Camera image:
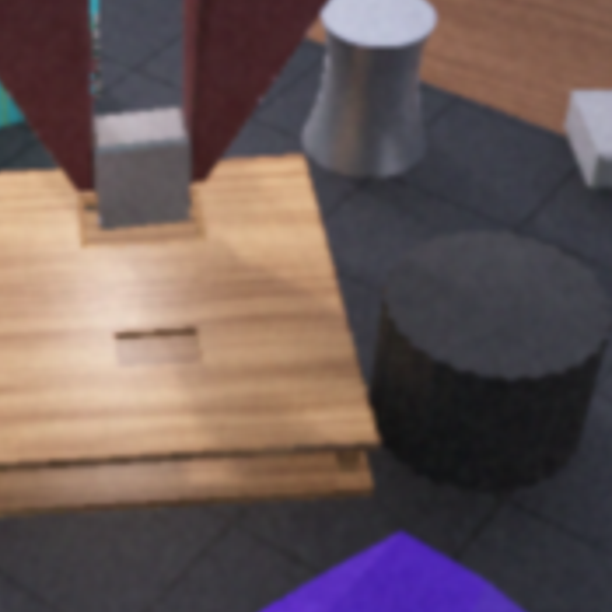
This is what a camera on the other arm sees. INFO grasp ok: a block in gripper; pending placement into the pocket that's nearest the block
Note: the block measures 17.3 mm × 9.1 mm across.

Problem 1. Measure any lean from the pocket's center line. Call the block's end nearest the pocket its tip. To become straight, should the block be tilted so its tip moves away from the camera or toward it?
It should be tilted so its tip moves toward the camera.
